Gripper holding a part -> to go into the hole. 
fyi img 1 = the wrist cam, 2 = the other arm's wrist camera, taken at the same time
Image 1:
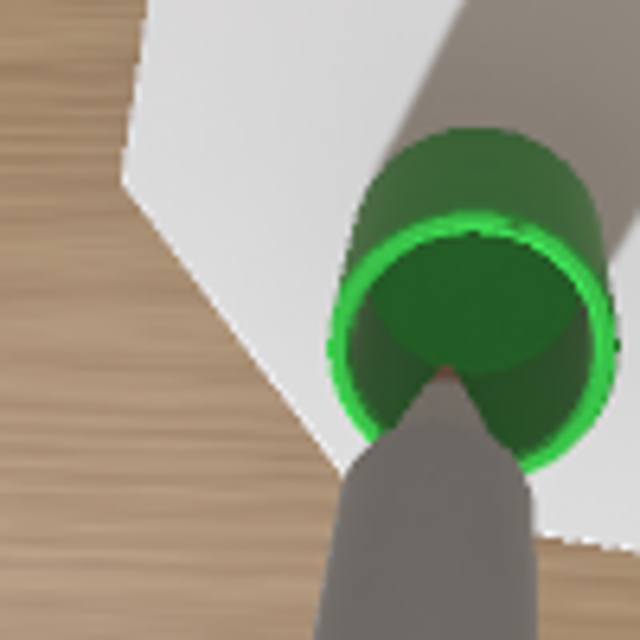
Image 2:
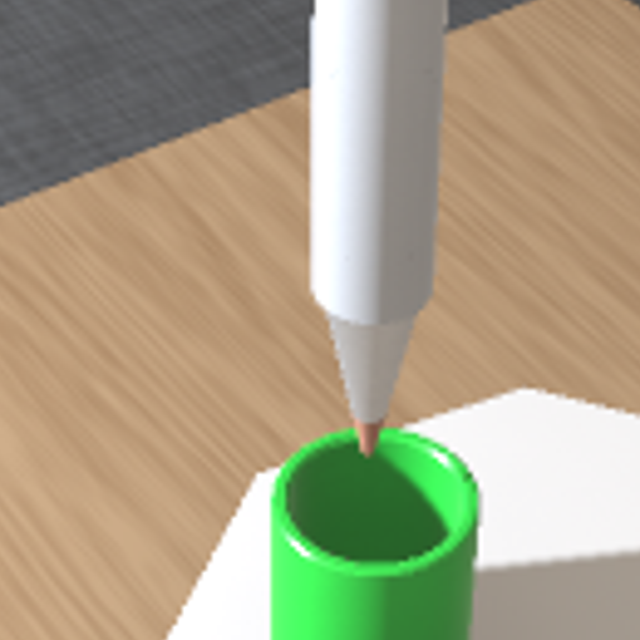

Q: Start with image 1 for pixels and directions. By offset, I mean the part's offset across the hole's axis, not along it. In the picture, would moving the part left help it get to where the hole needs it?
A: No
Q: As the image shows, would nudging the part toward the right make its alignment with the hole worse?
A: No
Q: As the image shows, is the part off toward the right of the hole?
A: No
